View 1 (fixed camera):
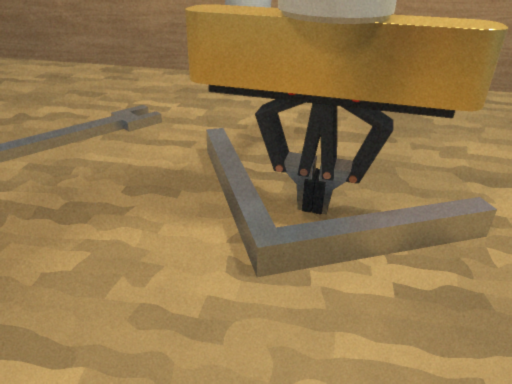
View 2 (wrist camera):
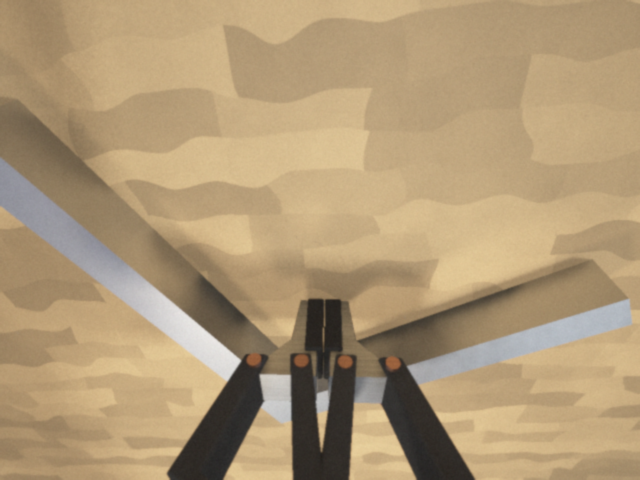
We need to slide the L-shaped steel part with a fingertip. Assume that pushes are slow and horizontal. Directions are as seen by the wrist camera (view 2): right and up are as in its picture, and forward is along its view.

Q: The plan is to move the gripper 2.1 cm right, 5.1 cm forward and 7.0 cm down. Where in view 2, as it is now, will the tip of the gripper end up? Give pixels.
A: (361, 422)

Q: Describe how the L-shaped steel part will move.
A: It slides, and turns clockwise by about 15° (seen from above).
